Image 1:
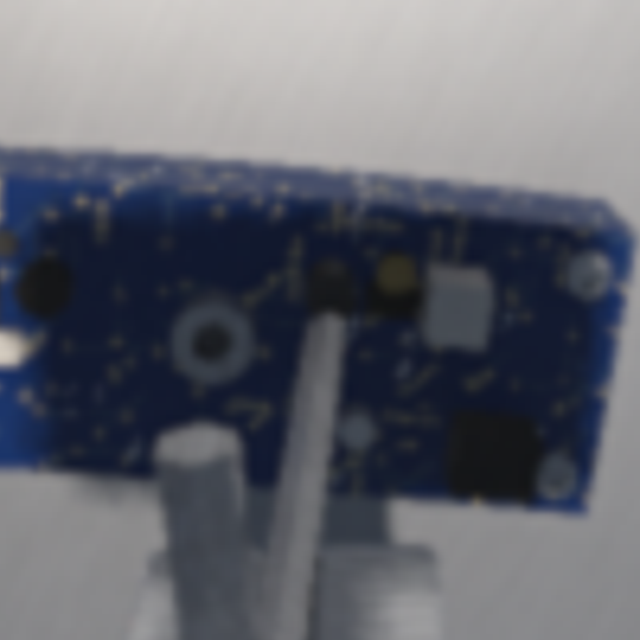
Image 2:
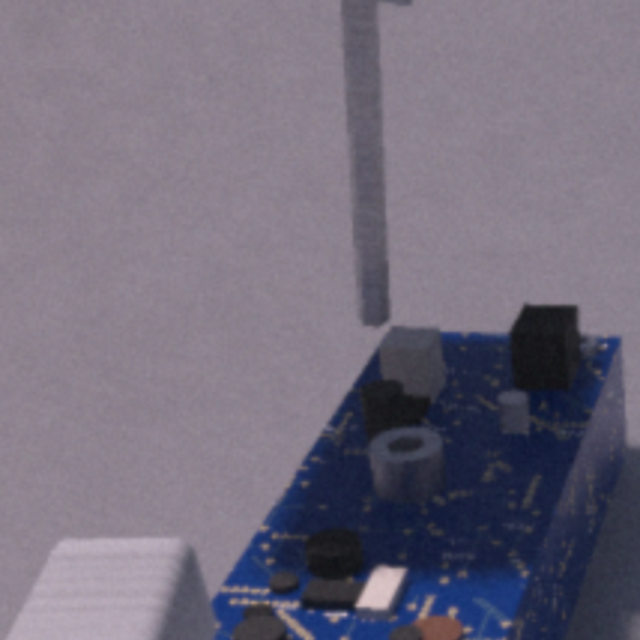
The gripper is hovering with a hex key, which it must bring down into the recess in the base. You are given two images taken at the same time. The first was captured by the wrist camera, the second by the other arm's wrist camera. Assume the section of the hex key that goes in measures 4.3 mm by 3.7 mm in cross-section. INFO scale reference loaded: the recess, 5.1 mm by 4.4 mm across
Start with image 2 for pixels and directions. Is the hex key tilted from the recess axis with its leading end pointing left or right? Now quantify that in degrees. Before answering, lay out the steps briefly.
Leading end at (373, 320)
30 mm back along its center line: (363, 100)
If it were straight, that would be at (342, 92)
The difference has a component of 19.7 px right
At about 8.3 px/mm, that's 19.7 / 8.3 = 2.4 mm
Its back end leans asin(2.4 / 30) = 5° that way, so its leading end points left
=> 5 degrees left
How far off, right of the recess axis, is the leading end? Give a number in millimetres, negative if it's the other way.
-1.9
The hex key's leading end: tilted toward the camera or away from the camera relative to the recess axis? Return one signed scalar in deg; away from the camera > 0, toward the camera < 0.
6
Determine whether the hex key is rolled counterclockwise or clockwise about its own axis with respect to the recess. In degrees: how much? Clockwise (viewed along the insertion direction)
Can't tell exactly from this view: probably between 23 degrees clockwise and 17 degrees counterclockwise. I'd look again from closer, or from another side.
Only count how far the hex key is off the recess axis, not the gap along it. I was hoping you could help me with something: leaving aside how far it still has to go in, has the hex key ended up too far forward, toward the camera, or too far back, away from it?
back
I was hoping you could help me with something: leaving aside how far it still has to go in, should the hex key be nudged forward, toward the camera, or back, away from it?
forward
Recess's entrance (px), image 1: (212, 343)
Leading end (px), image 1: (327, 330)
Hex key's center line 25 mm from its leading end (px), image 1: (311, 437)
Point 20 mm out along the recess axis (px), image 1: (203, 403)
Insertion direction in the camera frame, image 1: [-0.06, -0.49, 0.87]
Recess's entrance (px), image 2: (405, 444)
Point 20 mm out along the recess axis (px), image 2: (386, 299)
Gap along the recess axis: 11.6 mm
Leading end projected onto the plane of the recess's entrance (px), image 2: (384, 400)
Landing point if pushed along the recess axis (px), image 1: (325, 300)
